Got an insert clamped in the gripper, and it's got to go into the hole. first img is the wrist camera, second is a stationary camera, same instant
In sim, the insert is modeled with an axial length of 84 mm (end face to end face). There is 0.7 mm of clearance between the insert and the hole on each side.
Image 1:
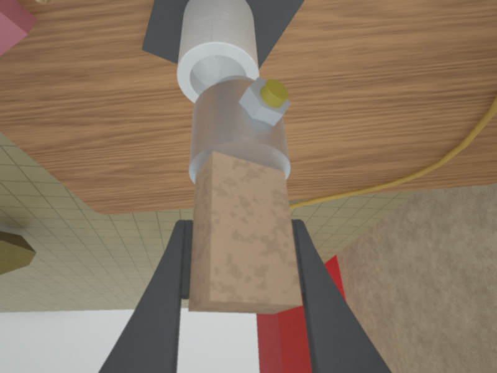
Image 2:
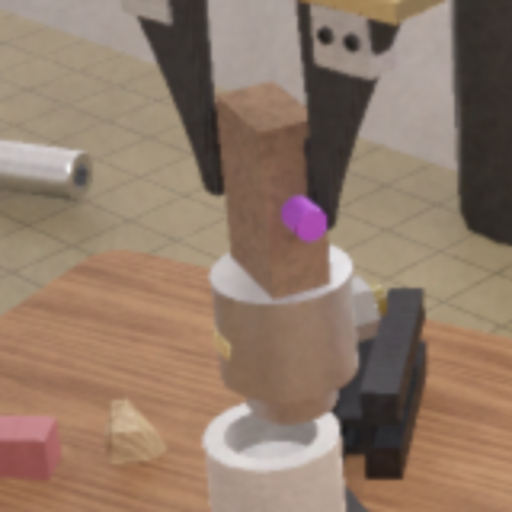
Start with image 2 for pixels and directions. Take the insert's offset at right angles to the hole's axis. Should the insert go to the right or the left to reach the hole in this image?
The left
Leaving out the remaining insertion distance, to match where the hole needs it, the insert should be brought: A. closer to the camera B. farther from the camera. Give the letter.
B
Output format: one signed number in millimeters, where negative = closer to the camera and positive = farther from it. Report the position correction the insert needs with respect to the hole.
4.8
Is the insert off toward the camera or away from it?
toward
